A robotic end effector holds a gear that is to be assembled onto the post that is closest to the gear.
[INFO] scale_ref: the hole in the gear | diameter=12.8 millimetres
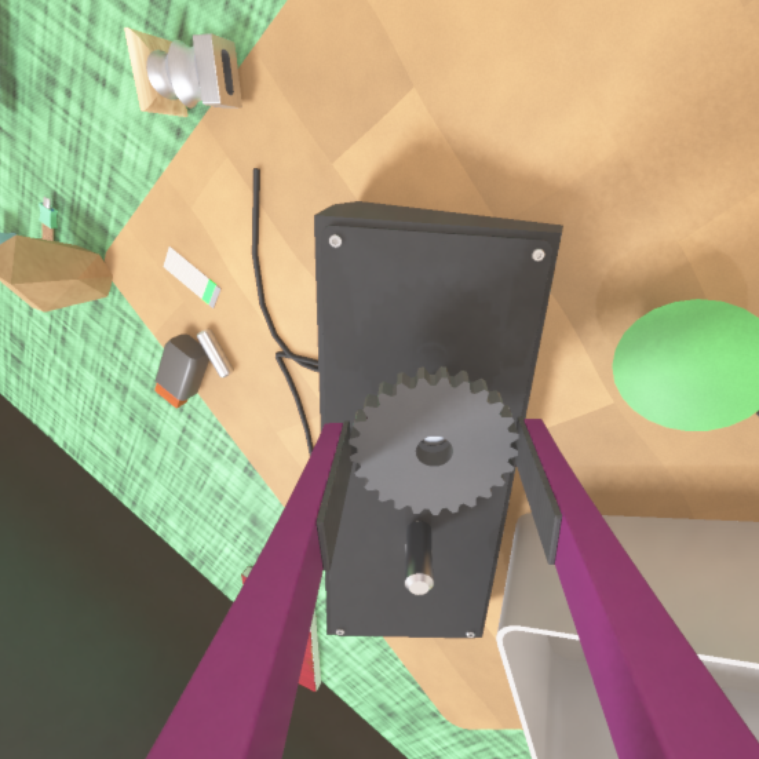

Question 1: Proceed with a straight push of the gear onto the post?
Yes. It's lined up and straight, so push it straight on.
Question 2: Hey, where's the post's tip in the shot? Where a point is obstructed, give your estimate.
(433, 435)
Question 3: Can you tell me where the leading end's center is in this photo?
(433, 438)
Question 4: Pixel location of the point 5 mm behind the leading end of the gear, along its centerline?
(434, 447)
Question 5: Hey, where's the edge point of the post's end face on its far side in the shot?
(434, 445)
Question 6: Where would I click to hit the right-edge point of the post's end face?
(445, 435)
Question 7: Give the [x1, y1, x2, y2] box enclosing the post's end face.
[422, 426, 445, 445]
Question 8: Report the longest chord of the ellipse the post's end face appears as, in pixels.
24 px
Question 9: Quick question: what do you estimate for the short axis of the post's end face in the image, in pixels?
19 px
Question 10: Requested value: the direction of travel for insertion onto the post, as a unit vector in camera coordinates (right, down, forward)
[-0.02, -0.37, 0.93]
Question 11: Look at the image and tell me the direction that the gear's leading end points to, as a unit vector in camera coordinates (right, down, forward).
[-0.02, -0.37, 0.93]
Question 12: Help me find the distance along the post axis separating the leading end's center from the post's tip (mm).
1.2 mm
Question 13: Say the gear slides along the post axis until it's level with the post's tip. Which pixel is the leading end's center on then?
(433, 435)
